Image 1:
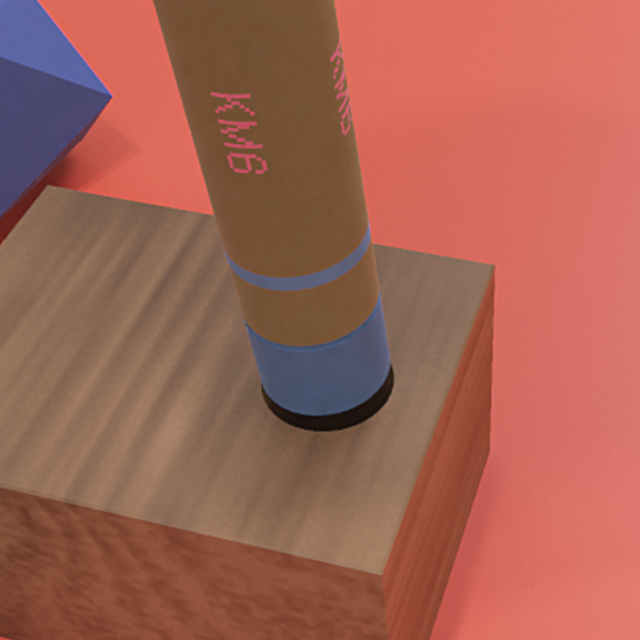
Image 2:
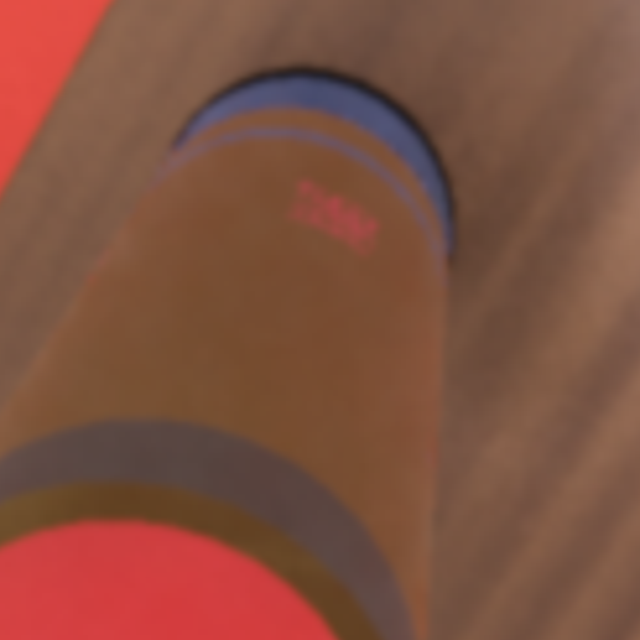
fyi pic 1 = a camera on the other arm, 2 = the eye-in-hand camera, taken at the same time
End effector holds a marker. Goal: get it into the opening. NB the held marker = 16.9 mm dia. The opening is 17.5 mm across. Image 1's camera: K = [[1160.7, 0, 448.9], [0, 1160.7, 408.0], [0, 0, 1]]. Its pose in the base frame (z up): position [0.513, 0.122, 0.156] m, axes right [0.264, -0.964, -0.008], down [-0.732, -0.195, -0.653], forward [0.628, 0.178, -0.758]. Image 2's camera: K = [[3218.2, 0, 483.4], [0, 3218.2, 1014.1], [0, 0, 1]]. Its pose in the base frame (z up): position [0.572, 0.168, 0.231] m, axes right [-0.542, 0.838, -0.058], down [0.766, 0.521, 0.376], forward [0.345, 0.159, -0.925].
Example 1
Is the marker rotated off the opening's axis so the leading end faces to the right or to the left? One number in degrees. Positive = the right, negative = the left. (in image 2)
-3
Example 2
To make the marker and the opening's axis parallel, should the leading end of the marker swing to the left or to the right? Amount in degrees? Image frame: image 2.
Right, 3 deg
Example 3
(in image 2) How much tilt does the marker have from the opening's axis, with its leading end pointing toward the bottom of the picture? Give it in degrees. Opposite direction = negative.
0
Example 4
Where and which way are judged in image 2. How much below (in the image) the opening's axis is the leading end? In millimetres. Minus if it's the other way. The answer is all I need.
0.1
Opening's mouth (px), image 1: [328, 380]
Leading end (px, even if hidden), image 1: [326, 370]
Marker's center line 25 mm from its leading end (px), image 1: [294, 223]
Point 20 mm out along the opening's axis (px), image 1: [313, 267]
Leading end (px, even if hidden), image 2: [301, 229]
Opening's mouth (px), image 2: [305, 222]
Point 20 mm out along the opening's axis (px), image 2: [263, 279]
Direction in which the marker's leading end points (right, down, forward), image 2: [0.00, -0.38, 0.92]
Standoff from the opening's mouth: 1.9 mm
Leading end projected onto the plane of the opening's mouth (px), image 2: [305, 224]
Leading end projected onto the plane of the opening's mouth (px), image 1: [327, 380]
